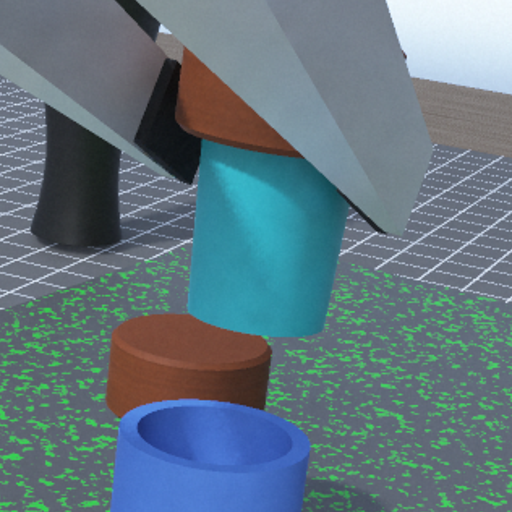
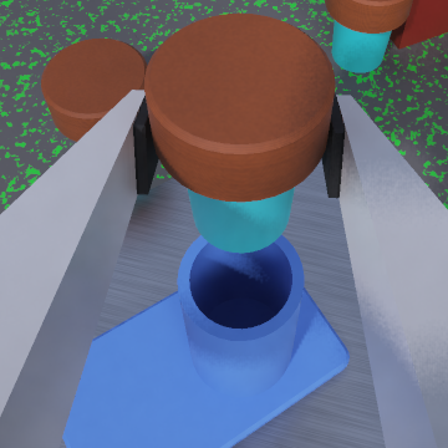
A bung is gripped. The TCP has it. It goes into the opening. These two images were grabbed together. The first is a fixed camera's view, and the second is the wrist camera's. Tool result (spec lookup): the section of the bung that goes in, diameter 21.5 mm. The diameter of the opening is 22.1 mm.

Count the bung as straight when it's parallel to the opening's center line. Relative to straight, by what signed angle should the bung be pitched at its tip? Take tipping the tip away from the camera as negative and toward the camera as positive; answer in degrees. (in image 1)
-3°

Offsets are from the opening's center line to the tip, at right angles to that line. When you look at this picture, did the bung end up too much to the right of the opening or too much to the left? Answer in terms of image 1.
right

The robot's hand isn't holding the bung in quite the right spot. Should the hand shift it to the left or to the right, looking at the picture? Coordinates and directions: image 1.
It should shift it to the left.

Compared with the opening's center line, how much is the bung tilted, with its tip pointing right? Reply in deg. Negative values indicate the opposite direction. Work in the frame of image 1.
-1

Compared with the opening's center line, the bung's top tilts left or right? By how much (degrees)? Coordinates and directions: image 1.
right, 1 degree

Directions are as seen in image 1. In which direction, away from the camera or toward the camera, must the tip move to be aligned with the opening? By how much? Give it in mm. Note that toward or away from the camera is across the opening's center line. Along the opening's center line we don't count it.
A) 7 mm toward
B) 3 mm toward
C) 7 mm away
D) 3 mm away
A
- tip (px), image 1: (255, 316)
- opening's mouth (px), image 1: (214, 434)
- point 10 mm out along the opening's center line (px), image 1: (222, 367)
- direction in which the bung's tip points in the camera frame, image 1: [-0.13, 0.95, 0.27]
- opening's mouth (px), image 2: (241, 277)
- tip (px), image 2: (241, 209)
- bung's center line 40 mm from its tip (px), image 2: (240, 74)
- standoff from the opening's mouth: 16 mm
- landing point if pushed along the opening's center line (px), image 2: (241, 244)
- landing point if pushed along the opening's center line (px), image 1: (242, 420)

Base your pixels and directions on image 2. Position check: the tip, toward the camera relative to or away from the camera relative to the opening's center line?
away
